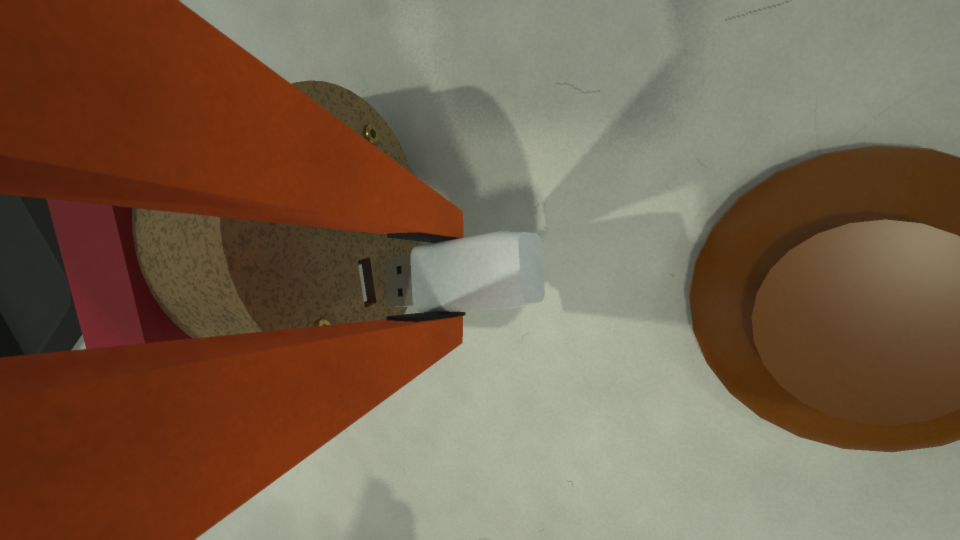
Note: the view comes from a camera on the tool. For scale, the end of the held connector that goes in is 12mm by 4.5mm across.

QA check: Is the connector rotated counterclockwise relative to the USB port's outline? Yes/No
No
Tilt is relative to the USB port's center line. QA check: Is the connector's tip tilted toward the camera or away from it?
The tip is tilted 16° away from the camera.
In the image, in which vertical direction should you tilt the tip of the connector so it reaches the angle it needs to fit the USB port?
Up
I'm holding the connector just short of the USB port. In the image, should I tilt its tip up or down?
Up
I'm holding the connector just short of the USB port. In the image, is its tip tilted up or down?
Down
